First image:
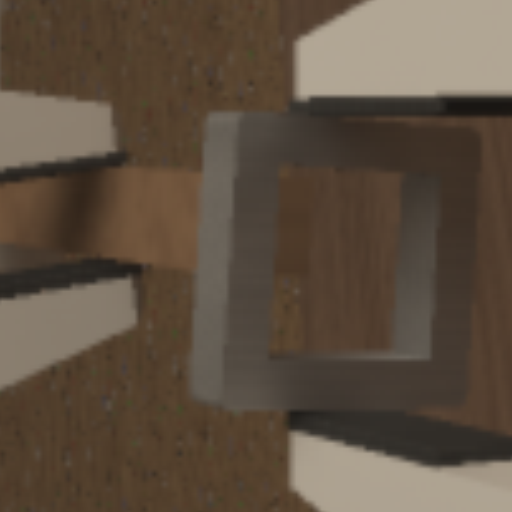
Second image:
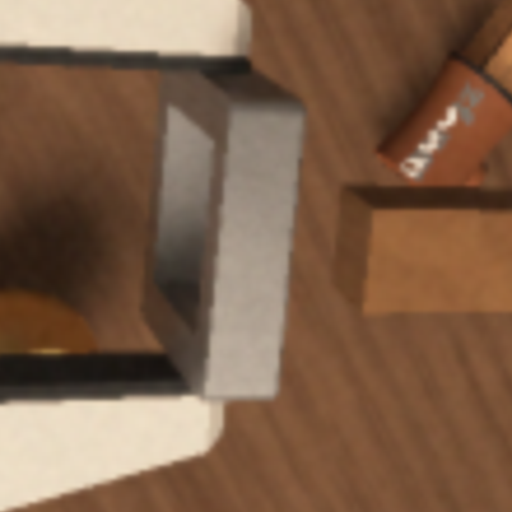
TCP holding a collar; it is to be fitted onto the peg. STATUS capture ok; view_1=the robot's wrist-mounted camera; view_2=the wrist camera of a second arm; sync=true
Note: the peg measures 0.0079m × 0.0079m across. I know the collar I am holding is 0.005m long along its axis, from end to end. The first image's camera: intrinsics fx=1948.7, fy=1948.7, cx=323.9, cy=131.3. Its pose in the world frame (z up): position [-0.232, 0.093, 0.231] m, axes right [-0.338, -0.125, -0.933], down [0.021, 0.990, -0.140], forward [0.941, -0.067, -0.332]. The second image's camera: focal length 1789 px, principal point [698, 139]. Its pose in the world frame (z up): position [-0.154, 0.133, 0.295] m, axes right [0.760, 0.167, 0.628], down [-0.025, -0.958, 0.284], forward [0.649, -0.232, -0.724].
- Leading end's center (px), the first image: [320, 260]
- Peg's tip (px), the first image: [268, 225]
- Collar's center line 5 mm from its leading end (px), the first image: [355, 264]
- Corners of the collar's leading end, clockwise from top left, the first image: [204, 109], [443, 128], [428, 399], [186, 402]
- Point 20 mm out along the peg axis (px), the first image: [411, 240]
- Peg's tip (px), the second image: [351, 247]
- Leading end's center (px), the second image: [253, 217]
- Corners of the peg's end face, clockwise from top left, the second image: [341, 184], [373, 208], [363, 313], [331, 283]
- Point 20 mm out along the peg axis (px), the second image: [74, 246]
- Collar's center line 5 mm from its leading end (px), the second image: [184, 216]
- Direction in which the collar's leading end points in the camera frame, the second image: [0.87, 0.04, 0.49]
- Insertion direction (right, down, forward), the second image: [0.87, 0.03, 0.49]
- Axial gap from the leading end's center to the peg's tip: 7.6 mm
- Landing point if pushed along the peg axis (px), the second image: [353, 218]
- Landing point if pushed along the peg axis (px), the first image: [270, 253]
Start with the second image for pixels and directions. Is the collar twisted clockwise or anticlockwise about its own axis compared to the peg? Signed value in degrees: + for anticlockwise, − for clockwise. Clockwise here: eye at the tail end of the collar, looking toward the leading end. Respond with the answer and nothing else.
0
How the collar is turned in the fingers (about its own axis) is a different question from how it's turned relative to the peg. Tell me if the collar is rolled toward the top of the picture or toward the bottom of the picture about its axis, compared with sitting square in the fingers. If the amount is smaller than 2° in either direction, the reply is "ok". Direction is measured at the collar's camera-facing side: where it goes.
Down
